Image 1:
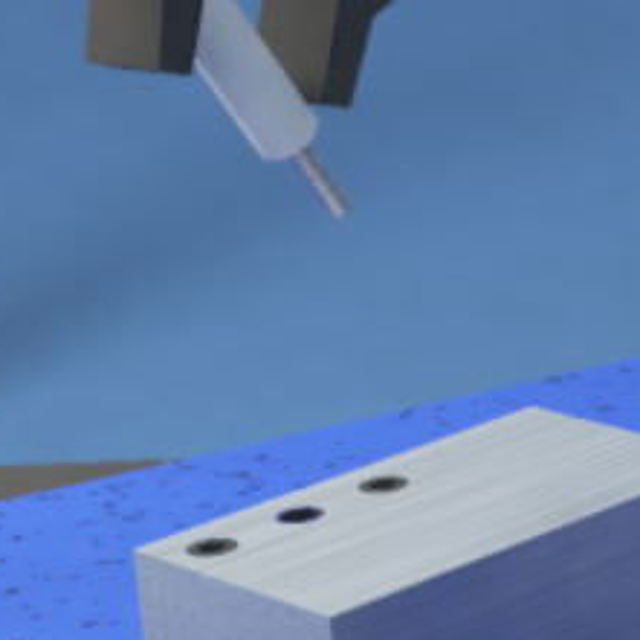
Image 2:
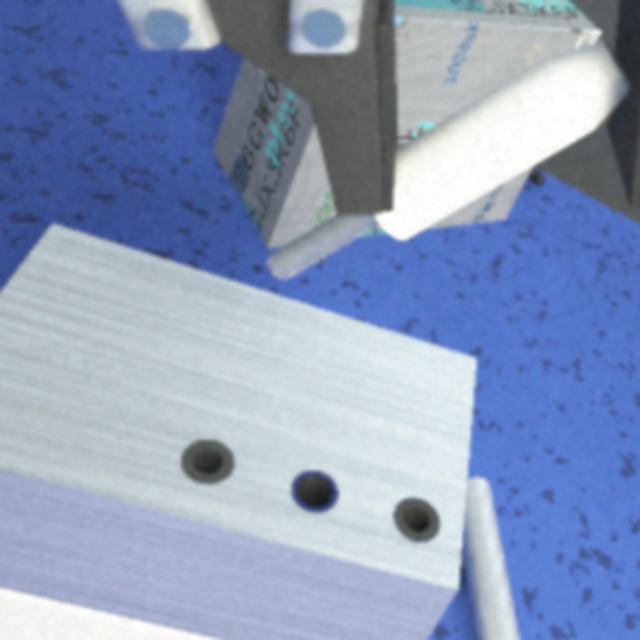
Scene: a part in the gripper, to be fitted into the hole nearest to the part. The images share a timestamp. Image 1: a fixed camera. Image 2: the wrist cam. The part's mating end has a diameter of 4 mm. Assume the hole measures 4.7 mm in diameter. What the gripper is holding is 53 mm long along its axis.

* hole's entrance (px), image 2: (208, 461)

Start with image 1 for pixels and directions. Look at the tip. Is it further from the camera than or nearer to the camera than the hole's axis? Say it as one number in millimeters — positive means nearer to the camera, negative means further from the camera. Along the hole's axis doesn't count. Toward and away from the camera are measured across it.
-4.9

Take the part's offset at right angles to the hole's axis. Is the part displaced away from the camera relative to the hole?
Yes

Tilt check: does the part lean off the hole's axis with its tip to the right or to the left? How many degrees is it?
right, 24°

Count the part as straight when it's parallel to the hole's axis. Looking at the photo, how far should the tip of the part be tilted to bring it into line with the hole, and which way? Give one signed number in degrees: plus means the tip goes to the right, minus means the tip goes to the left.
-24°
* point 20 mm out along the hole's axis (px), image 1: (371, 368)
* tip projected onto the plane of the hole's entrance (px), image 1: (369, 477)
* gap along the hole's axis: 45.8 mm
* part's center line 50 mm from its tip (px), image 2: (596, 77)
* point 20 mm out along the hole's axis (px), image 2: (242, 374)
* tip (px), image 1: (341, 210)
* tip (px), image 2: (276, 268)

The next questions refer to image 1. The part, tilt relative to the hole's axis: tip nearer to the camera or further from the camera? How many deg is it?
further, 25°

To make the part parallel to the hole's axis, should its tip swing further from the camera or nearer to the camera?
nearer
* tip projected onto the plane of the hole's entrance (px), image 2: (190, 487)
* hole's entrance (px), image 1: (383, 484)
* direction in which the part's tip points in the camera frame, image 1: [0.43, 0.71, 0.56]

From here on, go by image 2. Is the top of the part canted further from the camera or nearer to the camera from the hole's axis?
further
